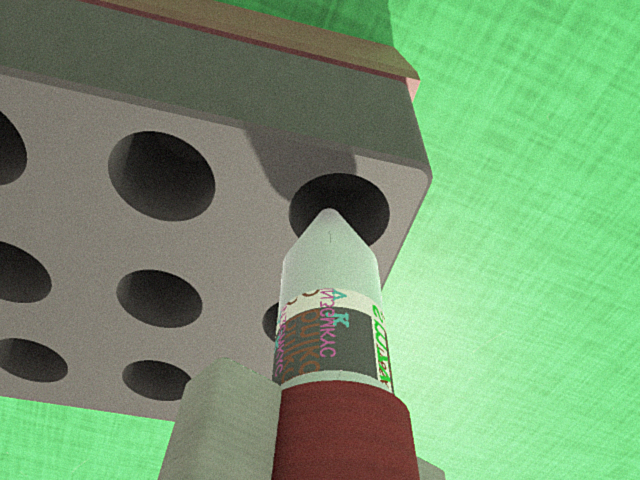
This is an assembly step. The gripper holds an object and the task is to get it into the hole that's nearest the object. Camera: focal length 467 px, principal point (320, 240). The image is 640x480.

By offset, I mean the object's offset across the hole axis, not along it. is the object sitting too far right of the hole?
no
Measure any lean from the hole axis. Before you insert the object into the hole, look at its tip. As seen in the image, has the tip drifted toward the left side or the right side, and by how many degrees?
The left side, 2 degrees
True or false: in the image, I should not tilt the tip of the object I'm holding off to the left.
True
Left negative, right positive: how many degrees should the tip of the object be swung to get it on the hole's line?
2°
